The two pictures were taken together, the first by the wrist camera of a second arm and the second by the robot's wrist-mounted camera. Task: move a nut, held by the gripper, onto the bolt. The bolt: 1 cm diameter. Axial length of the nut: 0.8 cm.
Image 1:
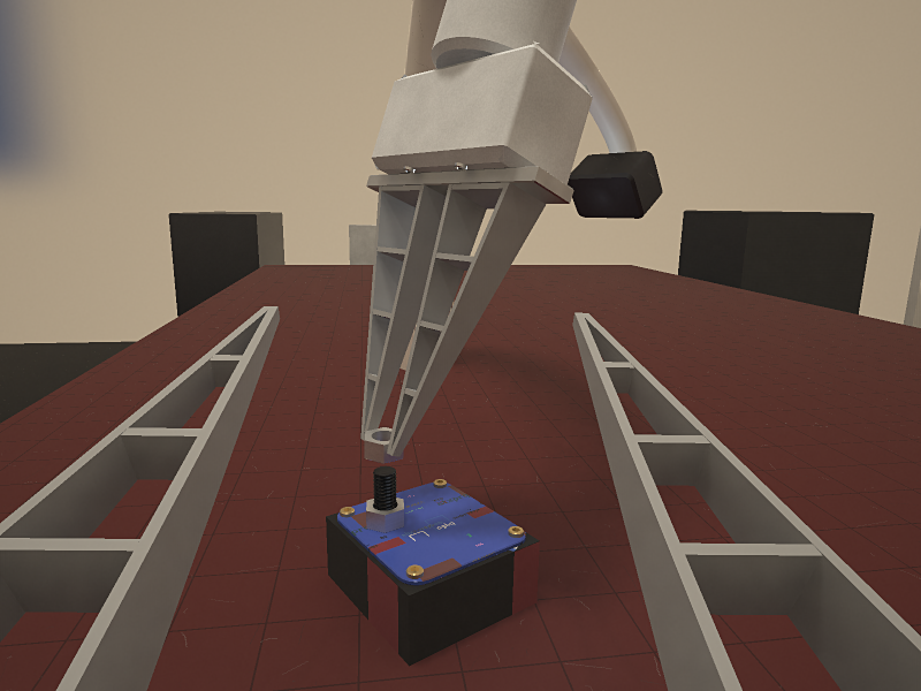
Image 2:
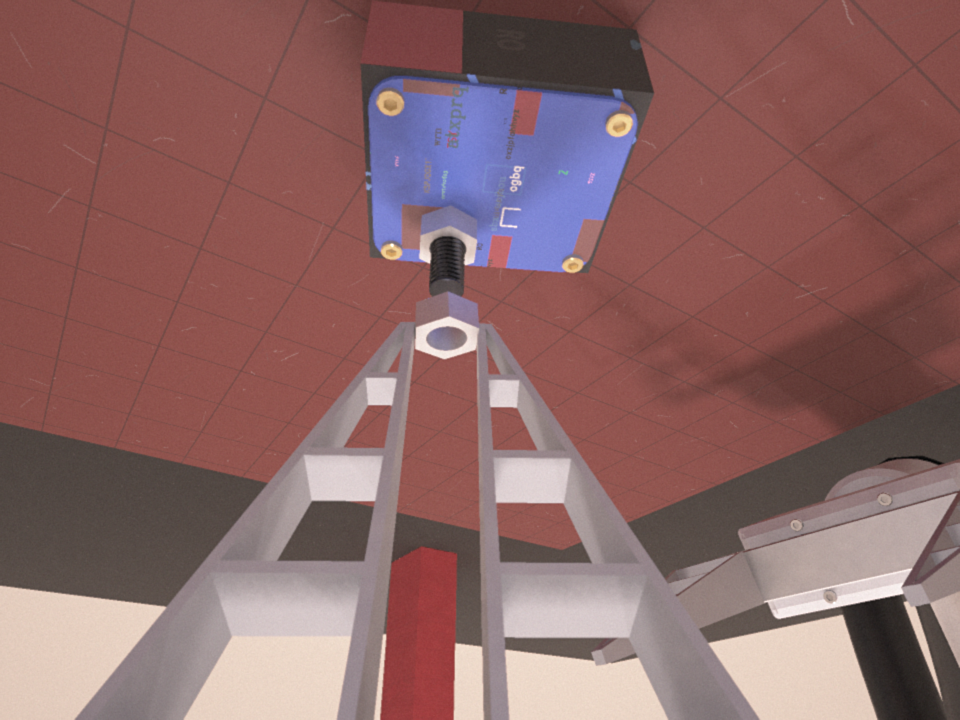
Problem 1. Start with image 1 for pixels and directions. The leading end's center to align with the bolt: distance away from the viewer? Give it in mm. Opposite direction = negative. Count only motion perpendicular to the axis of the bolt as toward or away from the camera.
0

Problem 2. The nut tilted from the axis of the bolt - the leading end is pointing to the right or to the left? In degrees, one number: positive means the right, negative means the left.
-2

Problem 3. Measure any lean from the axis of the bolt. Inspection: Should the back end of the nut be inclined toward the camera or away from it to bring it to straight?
The back end should be inclined 3° away from the camera.

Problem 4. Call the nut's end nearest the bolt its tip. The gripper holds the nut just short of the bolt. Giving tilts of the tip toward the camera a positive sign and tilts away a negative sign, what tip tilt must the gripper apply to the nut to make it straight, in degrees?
+3°
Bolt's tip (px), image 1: (384, 470)
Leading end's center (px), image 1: (383, 454)
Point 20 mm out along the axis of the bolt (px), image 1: (384, 426)
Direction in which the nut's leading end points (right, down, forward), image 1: [-0.05, 0.96, 0.26]
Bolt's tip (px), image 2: (446, 291)
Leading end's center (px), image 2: (445, 313)
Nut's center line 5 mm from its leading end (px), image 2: (446, 328)
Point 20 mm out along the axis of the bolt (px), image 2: (444, 350)
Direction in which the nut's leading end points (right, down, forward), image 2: [-0.06, -0.82, 0.56]
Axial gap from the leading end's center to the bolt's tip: 7 mm
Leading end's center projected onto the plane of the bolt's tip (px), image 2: (446, 292)
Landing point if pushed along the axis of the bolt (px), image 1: (384, 470)

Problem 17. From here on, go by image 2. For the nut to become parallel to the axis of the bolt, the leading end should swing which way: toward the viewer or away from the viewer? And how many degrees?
0 degrees
